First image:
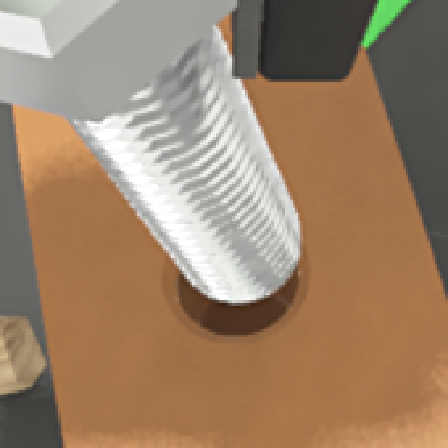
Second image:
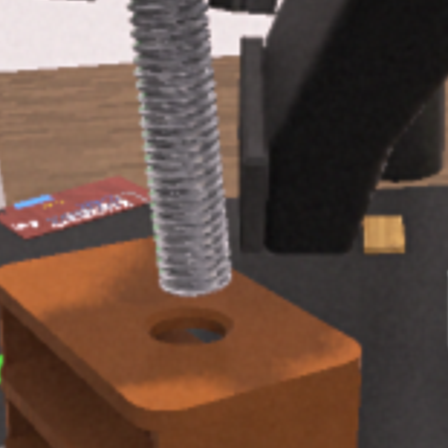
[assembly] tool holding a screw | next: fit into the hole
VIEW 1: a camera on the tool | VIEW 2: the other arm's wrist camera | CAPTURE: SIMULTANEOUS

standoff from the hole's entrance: 12.9 mm
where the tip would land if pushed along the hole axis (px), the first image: (247, 275)

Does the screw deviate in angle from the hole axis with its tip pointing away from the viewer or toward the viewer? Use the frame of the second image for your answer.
away

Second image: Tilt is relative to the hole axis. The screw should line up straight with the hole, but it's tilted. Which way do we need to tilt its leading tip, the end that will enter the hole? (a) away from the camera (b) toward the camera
b
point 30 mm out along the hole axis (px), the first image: (220, 197)
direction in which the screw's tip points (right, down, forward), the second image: [0.08, 0.88, 0.46]
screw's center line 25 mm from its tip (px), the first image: (207, 187)
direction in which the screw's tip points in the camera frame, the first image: [0.23, 0.44, 0.87]
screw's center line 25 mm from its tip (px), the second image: (186, 194)
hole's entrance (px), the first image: (235, 273)
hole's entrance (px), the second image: (188, 325)
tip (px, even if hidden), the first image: (242, 245)

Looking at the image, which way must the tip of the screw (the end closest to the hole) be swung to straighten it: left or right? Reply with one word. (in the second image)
left
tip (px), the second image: (195, 280)
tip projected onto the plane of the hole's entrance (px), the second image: (195, 324)
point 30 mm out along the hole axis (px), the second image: (188, 220)
